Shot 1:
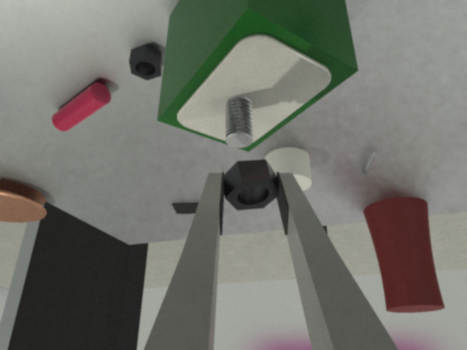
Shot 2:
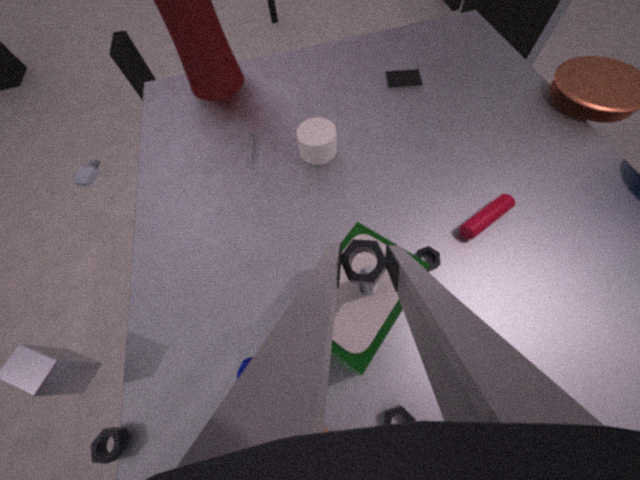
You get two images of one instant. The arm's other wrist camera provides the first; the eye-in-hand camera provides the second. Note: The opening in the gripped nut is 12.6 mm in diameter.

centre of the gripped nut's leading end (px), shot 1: (248, 175)
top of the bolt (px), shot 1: (239, 141)
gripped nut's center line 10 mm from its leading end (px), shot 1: (253, 195)
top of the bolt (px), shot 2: (369, 275)
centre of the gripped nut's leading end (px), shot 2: (364, 264)
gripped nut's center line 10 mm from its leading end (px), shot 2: (362, 260)
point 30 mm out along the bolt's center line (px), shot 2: (375, 253)
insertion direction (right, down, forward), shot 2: [0.07, 0.44, 0.89]
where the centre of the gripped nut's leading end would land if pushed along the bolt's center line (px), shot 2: (362, 275)
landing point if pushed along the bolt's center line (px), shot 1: (248, 141)
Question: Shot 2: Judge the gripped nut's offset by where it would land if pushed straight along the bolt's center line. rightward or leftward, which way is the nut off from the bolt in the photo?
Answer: leftward
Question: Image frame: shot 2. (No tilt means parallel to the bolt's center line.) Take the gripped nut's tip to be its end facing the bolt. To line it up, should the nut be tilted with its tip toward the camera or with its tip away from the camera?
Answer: Tilt it 12° with its tip toward the camera.
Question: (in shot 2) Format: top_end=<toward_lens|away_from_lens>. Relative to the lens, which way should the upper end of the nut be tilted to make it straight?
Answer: top_end=away_from_lens
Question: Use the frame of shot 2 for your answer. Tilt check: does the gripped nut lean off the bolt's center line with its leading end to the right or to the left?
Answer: right
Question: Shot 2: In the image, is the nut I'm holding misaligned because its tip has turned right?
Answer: Yes
